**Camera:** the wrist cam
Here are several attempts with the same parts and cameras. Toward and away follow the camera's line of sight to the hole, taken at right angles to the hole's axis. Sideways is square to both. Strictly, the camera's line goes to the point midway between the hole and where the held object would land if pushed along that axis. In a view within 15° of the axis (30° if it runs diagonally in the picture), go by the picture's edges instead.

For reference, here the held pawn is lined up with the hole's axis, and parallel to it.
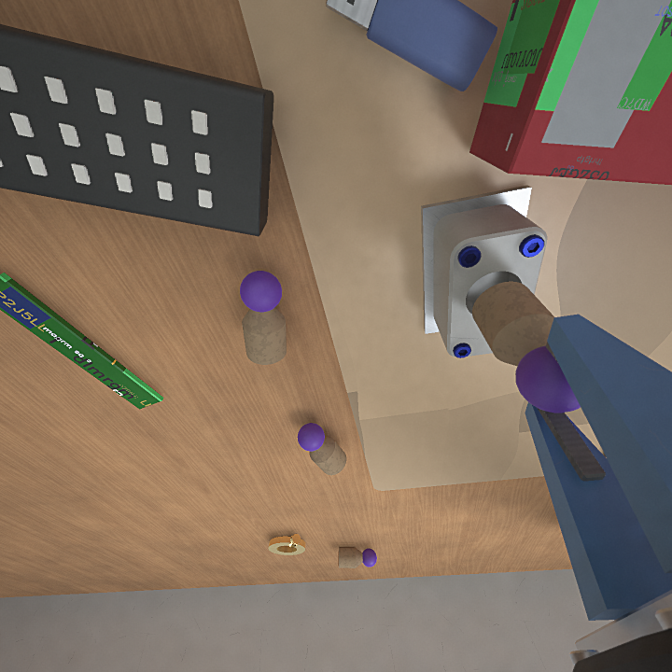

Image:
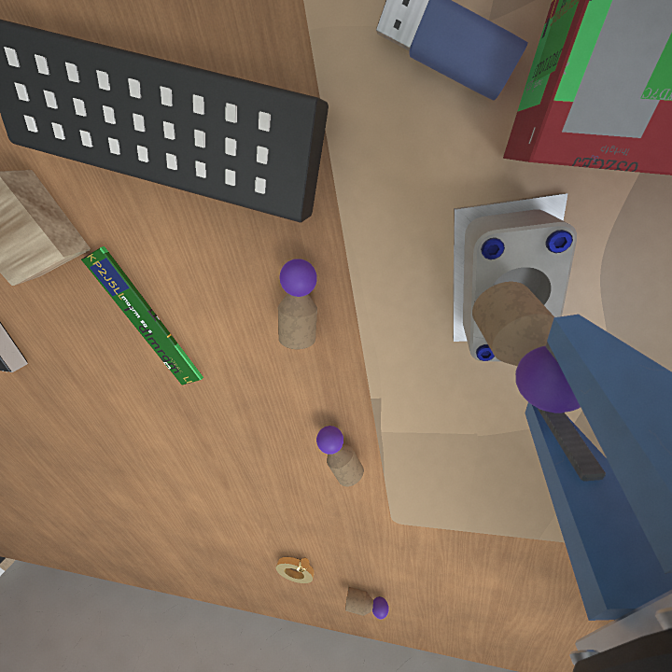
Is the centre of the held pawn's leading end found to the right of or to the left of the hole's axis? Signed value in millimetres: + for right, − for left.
-6.6
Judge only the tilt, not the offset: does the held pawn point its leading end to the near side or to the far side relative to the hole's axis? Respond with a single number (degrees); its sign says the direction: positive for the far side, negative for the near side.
-14
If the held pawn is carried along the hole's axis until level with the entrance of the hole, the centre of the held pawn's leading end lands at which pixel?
(496, 297)

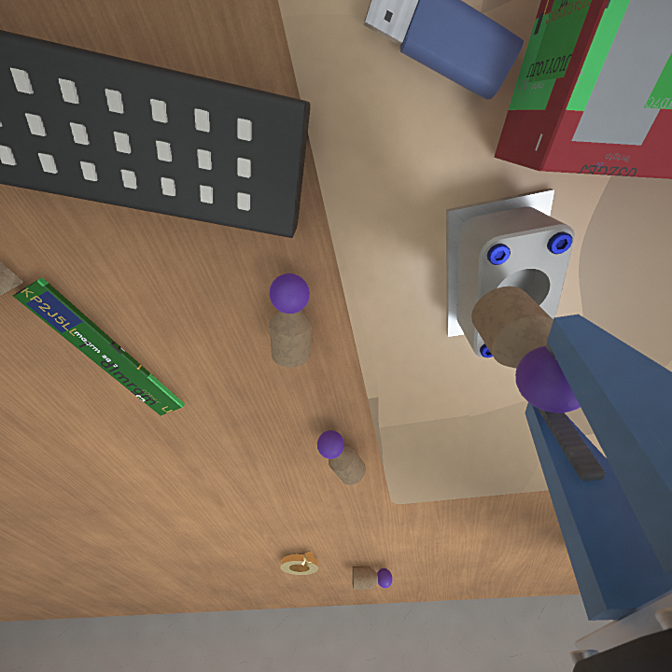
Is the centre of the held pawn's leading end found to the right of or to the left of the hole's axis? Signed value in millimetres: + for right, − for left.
-8.6
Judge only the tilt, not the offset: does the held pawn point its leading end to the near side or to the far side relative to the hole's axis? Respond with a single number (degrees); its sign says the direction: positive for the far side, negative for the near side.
0
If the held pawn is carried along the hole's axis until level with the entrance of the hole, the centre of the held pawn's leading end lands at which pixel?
(490, 298)

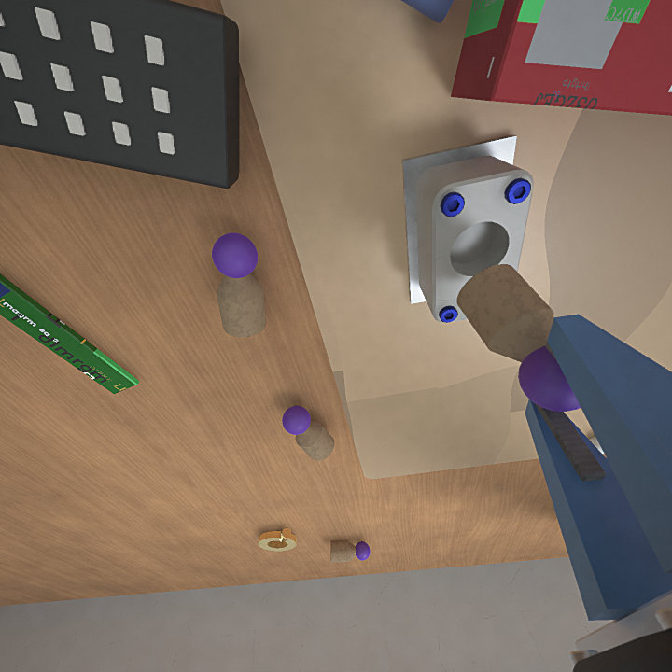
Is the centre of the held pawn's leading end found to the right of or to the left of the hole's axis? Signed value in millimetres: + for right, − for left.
-5.6
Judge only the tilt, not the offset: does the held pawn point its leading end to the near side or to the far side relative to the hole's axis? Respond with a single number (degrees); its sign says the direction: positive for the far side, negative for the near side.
-22
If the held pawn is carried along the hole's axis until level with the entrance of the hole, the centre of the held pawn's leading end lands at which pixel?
(469, 268)

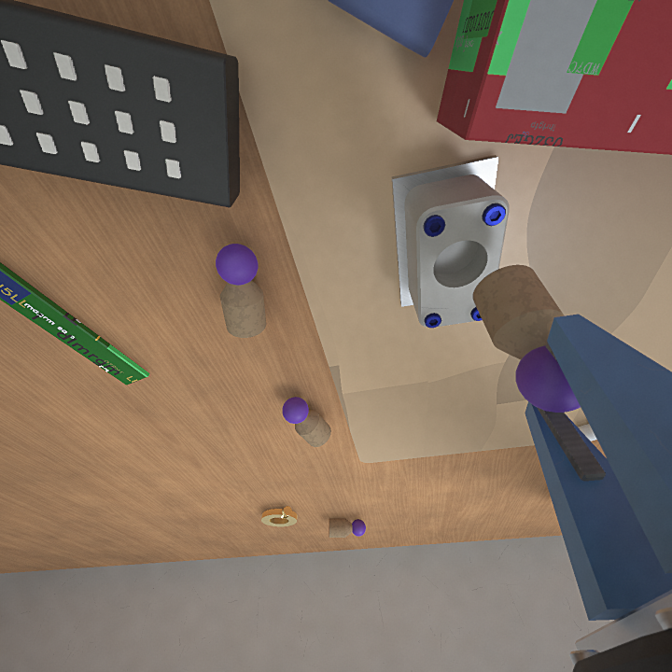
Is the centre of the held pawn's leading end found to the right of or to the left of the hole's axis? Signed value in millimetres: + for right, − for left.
7.1
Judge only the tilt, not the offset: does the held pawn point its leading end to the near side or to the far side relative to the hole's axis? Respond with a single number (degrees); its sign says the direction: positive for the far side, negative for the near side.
-10
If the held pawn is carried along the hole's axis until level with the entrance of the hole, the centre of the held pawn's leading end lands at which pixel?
(483, 261)

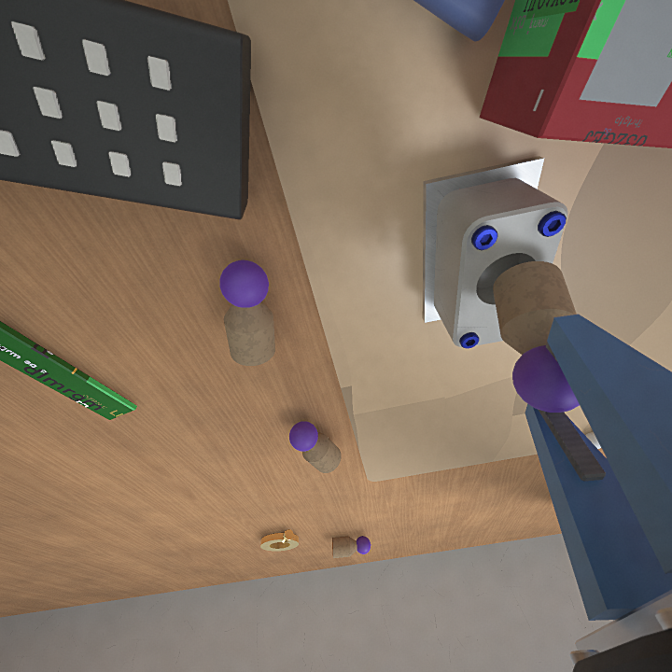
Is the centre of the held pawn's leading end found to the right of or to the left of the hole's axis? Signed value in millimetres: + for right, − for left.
3.5
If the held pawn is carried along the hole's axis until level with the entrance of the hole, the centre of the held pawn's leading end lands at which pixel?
(520, 277)

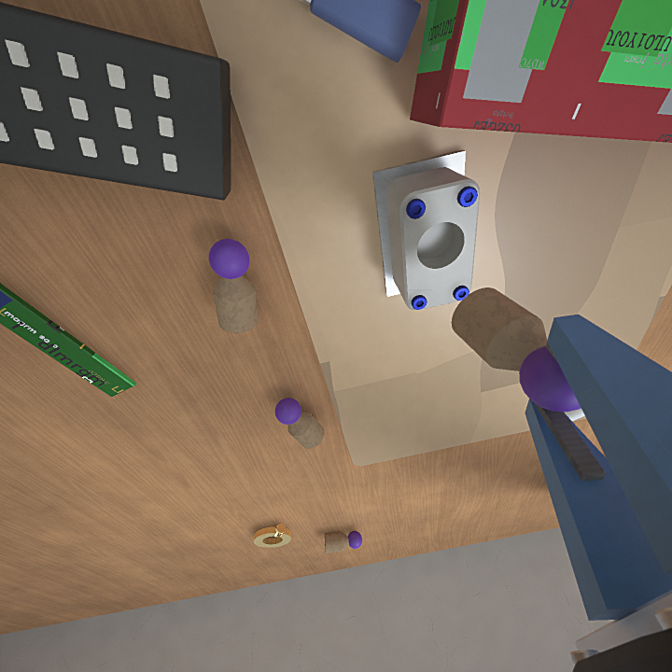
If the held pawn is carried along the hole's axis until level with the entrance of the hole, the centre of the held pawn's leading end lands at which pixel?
(440, 270)
